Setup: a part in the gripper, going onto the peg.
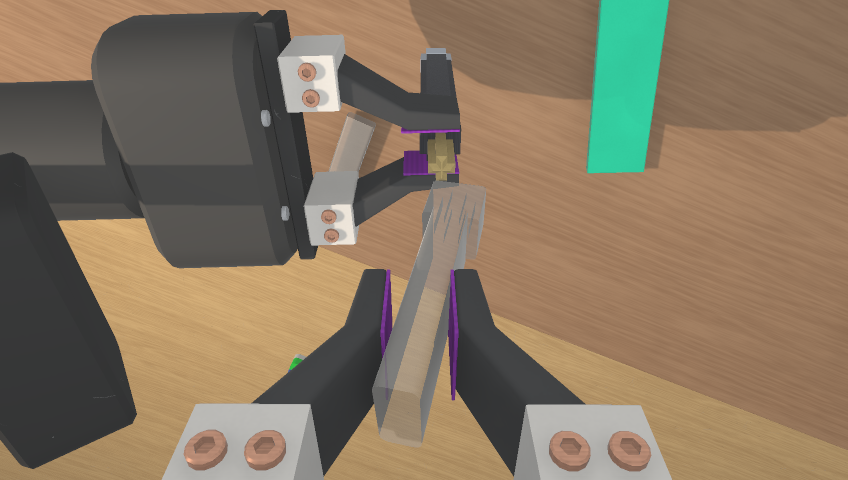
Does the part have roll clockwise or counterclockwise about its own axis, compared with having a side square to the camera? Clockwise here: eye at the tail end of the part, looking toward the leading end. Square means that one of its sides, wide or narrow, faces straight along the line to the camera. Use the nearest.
Counterclockwise
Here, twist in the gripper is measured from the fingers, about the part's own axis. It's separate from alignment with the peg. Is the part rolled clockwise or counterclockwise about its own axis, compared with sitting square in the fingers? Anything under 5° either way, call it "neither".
neither
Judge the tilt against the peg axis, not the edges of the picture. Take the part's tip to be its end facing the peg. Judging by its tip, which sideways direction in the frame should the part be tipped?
Left
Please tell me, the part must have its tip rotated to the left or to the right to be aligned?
To the left.
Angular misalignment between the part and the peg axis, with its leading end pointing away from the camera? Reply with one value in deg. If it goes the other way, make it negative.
-8
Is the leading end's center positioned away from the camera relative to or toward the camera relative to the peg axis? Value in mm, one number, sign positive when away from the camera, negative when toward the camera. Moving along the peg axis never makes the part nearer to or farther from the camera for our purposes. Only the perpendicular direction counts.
-1.8
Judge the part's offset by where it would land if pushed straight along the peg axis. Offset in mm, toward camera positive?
1.8 mm
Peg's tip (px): (441, 170)
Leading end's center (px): (459, 203)
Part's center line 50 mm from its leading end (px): (416, 354)
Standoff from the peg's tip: 24.4 mm
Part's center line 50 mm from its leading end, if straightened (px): (472, 333)
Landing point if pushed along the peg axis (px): (454, 164)
